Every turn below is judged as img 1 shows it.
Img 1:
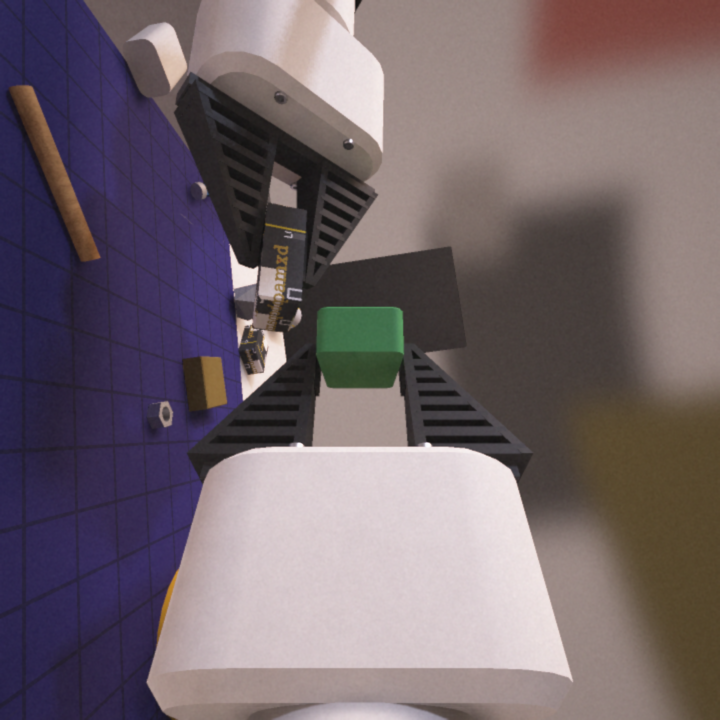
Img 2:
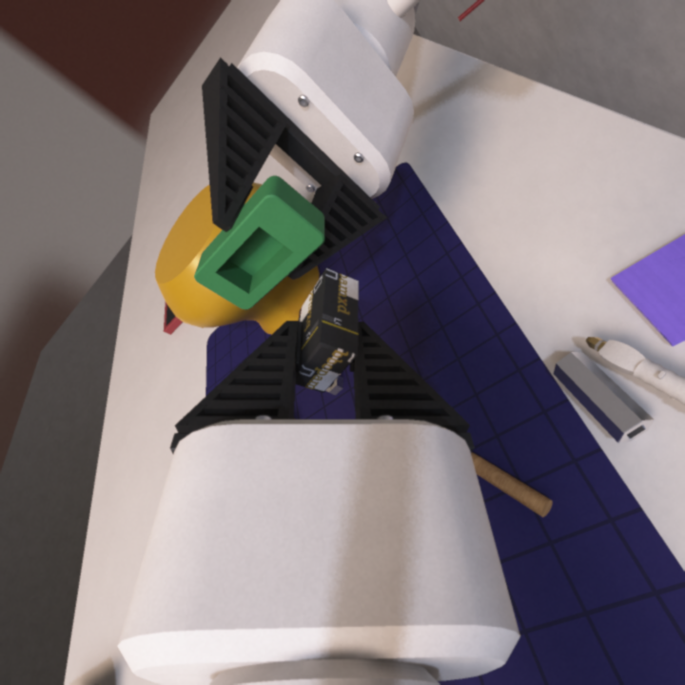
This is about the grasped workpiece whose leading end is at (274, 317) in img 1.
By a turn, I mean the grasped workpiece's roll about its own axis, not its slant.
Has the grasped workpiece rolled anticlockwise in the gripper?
yes

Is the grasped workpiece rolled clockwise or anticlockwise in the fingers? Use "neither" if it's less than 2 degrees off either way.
anticlockwise
